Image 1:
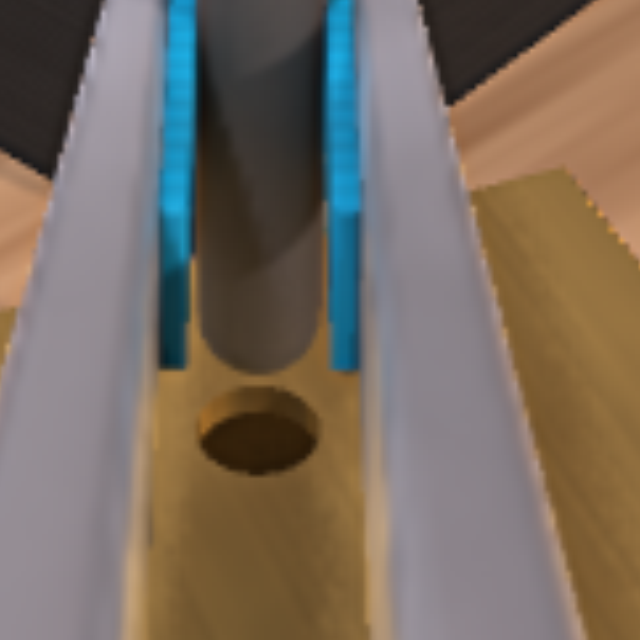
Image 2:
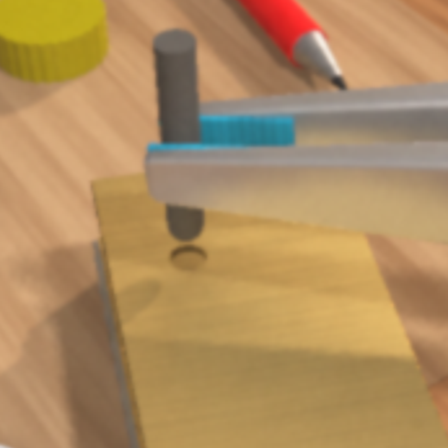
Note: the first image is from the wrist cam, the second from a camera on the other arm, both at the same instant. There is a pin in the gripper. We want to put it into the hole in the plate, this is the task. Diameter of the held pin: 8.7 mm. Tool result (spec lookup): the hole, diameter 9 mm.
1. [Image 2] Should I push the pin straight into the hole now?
Yes. It's lined up and straight, so slide it straight in.
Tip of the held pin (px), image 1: [258, 358]
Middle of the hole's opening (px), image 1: [258, 429]
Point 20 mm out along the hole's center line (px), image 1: [259, 199]
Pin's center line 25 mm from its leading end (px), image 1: [260, 62]
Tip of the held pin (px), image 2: [186, 237]
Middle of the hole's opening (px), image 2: [188, 257]
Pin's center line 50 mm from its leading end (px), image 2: [174, 46]
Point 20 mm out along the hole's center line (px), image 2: [183, 190]
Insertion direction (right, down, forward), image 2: [0.04, 0.63, 0.78]
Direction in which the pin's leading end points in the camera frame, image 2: [0.04, 0.63, 0.78]
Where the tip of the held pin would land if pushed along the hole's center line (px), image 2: [187, 257]
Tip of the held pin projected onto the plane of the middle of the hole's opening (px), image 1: [258, 428]
